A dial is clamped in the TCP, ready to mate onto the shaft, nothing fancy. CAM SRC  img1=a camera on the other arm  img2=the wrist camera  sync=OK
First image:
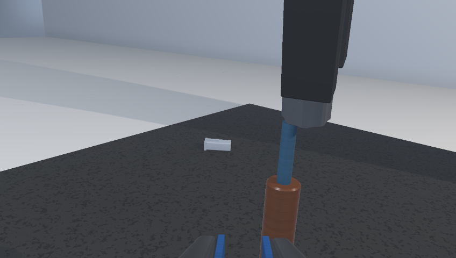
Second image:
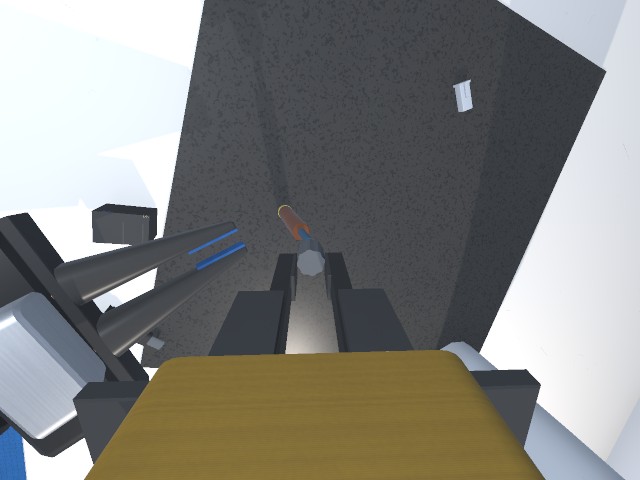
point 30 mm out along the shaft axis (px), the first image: (300, 29)
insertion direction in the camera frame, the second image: [-0.28, -0.29, 0.92]
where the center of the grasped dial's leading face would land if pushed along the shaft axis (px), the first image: (304, 124)
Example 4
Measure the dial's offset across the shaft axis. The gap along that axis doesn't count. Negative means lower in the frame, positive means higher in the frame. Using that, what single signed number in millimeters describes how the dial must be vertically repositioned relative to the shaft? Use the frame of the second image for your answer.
+4.9 mm
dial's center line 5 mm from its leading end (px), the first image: (306, 103)
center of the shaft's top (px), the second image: (309, 241)
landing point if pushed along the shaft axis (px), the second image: (309, 249)
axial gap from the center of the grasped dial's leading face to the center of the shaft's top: 2.6 mm
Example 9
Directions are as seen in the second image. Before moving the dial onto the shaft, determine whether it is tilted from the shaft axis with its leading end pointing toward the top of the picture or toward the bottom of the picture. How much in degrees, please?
0.1 degrees up
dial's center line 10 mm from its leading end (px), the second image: (310, 256)
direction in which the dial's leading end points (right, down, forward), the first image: [0.05, 0.86, 0.51]
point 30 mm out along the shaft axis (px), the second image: (323, 259)
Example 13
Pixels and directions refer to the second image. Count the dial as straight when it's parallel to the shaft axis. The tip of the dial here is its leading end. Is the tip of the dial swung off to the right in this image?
Yes.
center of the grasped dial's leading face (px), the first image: (305, 116)
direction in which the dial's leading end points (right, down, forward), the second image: [-0.04, -0.30, 0.95]
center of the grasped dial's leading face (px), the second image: (310, 250)
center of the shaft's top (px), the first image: (290, 122)
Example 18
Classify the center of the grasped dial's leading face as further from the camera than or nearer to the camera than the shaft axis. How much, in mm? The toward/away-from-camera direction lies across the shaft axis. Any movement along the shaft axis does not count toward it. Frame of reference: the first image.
0.8 mm nearer
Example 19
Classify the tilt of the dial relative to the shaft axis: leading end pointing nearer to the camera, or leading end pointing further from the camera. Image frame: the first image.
further
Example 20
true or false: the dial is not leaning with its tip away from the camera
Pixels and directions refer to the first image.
false
